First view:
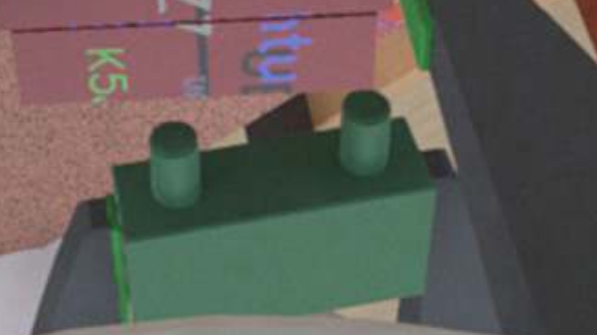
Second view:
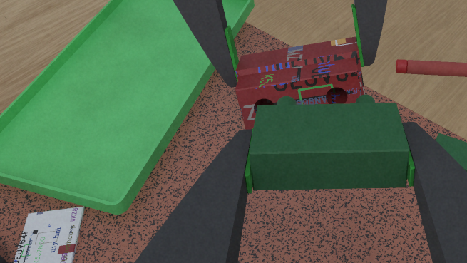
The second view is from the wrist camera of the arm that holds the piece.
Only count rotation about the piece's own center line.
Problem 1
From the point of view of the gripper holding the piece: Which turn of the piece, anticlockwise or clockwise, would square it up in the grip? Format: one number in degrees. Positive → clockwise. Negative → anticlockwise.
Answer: -2
